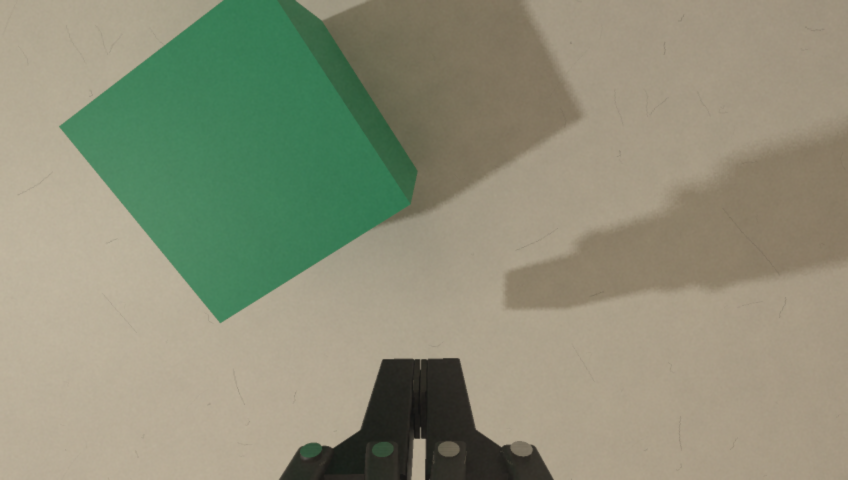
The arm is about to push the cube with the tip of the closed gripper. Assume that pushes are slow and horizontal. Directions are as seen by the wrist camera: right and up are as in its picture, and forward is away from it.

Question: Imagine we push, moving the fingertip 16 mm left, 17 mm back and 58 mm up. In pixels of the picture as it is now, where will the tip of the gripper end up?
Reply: [361, 179]

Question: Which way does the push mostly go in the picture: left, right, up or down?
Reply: up

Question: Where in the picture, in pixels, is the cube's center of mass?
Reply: [277, 153]

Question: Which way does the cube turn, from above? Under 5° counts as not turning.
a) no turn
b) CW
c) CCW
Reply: c

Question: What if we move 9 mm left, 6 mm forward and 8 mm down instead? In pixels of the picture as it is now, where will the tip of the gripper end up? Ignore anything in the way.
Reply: [392, 401]

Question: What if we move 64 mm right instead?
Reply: [633, 381]

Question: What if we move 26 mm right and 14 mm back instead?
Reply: [515, 396]

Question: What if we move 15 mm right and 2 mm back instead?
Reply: [473, 383]
